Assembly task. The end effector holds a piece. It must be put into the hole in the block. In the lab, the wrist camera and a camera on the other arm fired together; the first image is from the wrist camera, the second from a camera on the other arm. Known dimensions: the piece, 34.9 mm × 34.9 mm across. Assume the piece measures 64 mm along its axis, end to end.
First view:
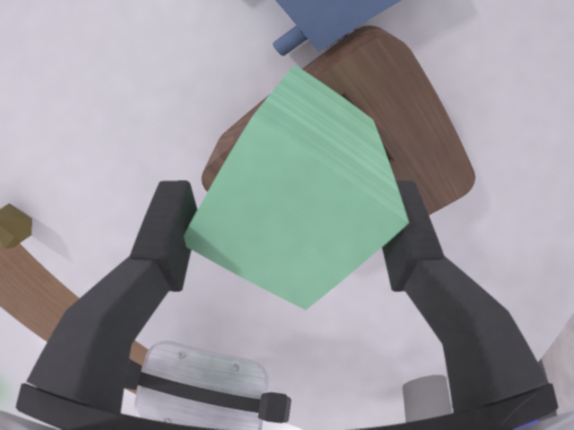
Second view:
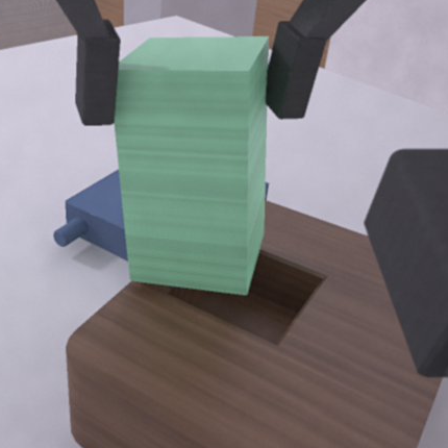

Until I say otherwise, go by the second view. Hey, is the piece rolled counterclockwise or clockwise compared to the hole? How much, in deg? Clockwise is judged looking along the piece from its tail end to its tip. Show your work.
Across its tip, its midline runs from (147, 250) to (255, 261)
Matched to the hole, that would run from (154, 242) to (250, 270)
So it's rolled about 17° counterclockwise
Answer: Counterclockwise, 17 degrees
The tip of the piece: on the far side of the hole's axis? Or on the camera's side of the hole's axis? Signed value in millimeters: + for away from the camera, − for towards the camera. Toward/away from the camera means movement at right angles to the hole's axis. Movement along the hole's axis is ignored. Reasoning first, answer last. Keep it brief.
The second view: tip at (200, 255), hole at (247, 283)
The first view: tip at (307, 128), hole at (334, 152)
Let g be the gap along the axis, d the offset away from the second view's camera, and s the offset to the right in the second view
s ≈ -15.4 mm
In the second view it looks 6.0 mm out along the axis: 0.78 g + 0.63 d + 0.03 s = 6.0
In the first view it looks -10.7 mm out along the axis: 0.51 g - 0.69 d + 0.52 s = -10.7
Solving: g = 3.2 mm, d = 6.3 mm
Answer: +6.3
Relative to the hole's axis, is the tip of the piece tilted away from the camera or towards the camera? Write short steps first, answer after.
If it were straight, the piece would be seen about 53° from end-on
It's seen about 58° from end-on
Its tail end leans 58 - 53 = 5° away from the camera, so its tip points towards the camera
Answer: Towards
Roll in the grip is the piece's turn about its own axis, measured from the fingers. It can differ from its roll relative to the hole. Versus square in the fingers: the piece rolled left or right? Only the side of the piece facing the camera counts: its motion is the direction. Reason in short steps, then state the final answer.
Across its tip, its midline runs from (147, 250) to (255, 261)
Square in the fingers, that would run from (146, 267) to (251, 245)
So it's rolled about 33° left
Answer: Left
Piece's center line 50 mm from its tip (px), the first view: (292, 198)
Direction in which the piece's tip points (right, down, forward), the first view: [0.13, -0.58, 0.81]
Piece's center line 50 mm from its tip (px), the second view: (194, 102)
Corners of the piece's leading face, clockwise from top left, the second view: (162, 224), (263, 233), (246, 295), (130, 280)
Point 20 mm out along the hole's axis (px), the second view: (255, 229)
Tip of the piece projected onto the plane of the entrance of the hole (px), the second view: (199, 263)
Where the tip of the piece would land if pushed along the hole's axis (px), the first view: (307, 124)
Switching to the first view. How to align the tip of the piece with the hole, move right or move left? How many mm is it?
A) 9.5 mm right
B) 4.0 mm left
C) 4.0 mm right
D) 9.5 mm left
A
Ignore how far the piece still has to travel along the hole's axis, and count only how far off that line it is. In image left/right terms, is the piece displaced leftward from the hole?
Yes
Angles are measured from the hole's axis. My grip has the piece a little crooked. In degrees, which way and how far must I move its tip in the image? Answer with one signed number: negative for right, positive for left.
4°
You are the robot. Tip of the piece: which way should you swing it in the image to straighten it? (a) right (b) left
b
